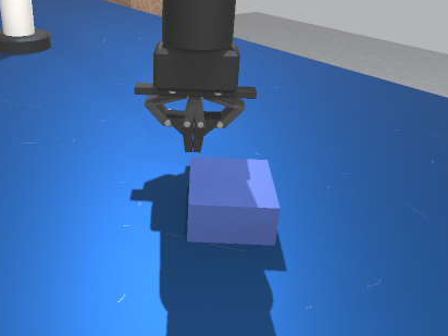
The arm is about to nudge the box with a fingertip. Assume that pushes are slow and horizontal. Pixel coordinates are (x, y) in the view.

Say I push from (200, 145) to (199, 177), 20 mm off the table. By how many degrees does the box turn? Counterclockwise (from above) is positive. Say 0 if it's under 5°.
14
